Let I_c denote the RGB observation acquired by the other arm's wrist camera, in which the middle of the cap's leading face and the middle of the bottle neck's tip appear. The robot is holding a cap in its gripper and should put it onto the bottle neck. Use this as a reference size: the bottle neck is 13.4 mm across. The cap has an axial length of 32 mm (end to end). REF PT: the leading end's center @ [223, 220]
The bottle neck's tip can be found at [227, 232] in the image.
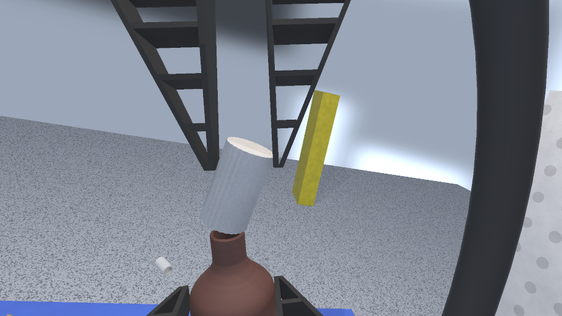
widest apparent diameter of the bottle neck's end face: 35 px
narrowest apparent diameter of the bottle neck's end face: 16 px
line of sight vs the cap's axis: 62°
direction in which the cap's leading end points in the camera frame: [-0.37, 0.90, 0.22]
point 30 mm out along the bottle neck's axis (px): [219, 158]
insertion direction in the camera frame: [0.03, 0.97, 0.25]
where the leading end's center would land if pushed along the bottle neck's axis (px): [224, 229]
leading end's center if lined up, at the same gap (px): [226, 222]
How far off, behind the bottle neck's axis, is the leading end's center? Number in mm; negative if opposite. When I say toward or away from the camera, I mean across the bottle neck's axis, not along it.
2.7
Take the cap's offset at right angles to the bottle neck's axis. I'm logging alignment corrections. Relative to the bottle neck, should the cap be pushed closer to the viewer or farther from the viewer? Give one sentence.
It should be pushed closer to the viewer.
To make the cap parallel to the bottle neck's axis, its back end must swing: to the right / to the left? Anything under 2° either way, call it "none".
left
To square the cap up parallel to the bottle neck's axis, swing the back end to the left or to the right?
left
